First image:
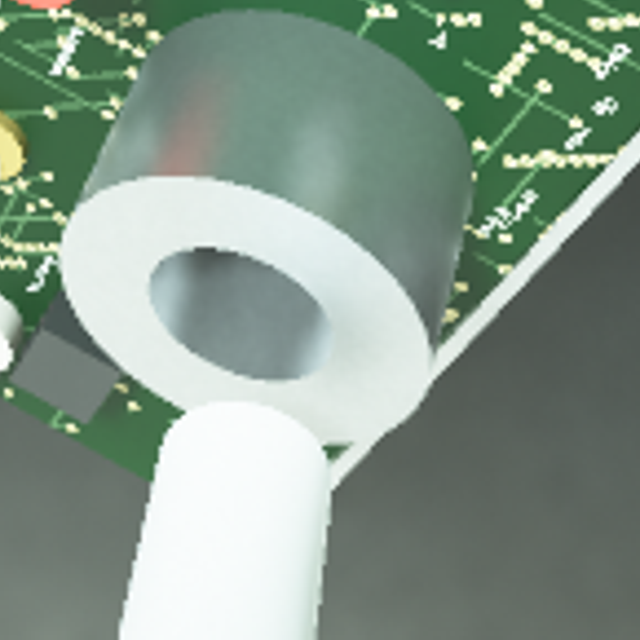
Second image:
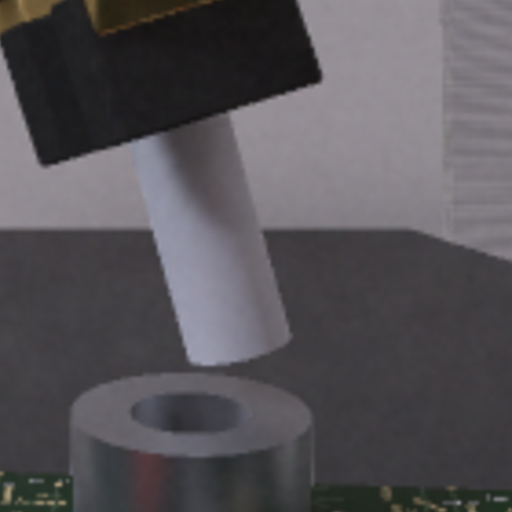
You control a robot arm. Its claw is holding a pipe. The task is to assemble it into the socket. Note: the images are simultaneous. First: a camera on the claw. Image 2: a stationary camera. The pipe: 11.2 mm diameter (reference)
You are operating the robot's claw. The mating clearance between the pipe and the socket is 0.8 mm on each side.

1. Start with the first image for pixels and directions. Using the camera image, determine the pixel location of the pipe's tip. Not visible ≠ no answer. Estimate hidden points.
(245, 470)
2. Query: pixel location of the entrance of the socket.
(239, 315)
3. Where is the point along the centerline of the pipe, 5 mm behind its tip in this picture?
(234, 536)
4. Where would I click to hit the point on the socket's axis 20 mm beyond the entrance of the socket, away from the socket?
(134, 615)
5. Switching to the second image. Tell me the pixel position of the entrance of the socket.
(189, 412)
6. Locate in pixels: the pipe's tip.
(239, 347)
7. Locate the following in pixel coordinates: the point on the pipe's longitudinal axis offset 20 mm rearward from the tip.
(191, 175)
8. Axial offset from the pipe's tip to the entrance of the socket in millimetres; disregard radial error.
6.1 mm
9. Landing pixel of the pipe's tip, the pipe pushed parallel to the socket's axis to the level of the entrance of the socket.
(239, 399)
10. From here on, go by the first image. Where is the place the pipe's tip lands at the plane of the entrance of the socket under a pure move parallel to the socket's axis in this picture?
(271, 387)
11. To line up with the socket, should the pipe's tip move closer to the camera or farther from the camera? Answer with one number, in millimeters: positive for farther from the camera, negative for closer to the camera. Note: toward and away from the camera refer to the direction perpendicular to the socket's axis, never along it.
-6.1
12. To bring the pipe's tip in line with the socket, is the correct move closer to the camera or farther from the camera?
Closer
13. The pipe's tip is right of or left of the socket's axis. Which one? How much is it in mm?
Right, 3.5 mm
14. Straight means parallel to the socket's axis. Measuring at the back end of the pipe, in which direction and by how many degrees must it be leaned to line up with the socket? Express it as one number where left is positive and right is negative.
+6°
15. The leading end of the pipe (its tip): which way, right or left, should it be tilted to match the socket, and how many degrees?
Right, 6°
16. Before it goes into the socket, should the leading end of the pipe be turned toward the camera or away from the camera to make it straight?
toward
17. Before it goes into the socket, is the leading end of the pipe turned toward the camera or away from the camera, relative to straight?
away
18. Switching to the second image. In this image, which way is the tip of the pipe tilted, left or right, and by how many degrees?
Right, 14 degrees
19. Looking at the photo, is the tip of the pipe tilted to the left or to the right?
To the right.
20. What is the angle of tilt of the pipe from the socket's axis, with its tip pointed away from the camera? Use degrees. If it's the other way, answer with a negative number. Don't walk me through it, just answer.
-4
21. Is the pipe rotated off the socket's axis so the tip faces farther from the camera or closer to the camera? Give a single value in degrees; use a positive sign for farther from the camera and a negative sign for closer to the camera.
-4
